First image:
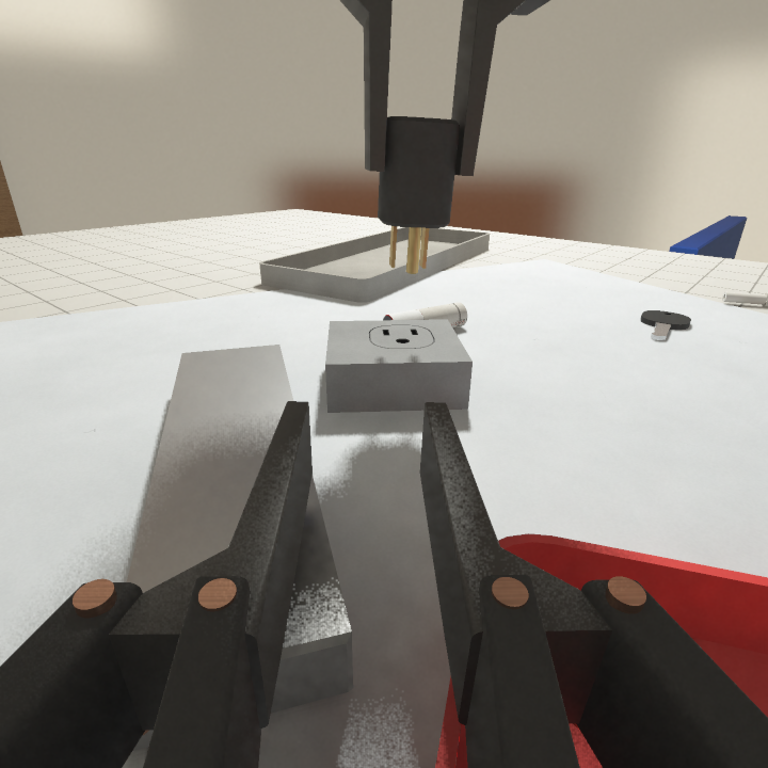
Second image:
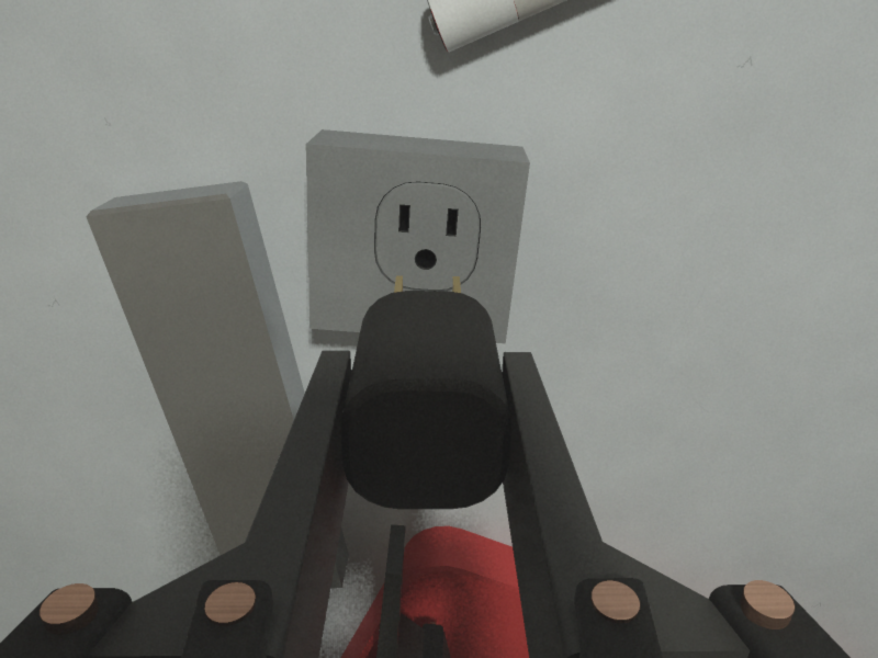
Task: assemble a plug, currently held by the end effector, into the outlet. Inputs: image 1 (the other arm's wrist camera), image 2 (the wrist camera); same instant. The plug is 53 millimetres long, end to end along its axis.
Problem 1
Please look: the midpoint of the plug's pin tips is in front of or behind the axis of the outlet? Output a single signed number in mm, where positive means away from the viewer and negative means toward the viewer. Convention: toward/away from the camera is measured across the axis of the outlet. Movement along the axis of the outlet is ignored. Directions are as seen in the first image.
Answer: -6

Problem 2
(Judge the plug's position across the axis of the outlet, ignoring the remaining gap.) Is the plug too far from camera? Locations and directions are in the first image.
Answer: No

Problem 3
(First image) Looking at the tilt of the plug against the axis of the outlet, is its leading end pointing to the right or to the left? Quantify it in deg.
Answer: Left, 2.4°

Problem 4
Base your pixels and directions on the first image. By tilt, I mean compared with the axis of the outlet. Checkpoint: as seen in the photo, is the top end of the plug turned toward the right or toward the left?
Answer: right

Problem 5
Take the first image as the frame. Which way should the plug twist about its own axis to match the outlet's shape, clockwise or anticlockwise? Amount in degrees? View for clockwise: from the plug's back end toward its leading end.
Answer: Clockwise, 3.2°

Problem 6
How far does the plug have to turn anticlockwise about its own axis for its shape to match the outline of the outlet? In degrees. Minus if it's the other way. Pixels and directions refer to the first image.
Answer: -3.2

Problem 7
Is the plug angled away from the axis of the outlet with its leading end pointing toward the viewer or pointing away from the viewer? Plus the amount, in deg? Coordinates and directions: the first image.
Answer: Toward, 0.2°
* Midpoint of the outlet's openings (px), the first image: (401, 336)
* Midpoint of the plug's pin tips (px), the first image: (409, 269)
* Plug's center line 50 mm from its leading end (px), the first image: (419, 129)
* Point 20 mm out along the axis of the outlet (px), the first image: (402, 291)
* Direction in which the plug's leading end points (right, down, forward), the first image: [-0.05, 0.90, 0.43]
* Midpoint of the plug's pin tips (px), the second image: (427, 308)
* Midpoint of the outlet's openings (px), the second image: (426, 239)
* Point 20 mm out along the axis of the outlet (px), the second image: (423, 266)
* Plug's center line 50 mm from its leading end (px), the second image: (426, 441)
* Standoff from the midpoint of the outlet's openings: 30 mm
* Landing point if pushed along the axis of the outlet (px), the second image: (432, 261)
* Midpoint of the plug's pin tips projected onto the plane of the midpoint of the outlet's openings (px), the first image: (407, 341)

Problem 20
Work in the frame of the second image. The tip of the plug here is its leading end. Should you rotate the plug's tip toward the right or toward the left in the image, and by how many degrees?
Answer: Toward the right, 2.4°

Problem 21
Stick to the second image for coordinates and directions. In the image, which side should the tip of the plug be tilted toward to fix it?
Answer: Right
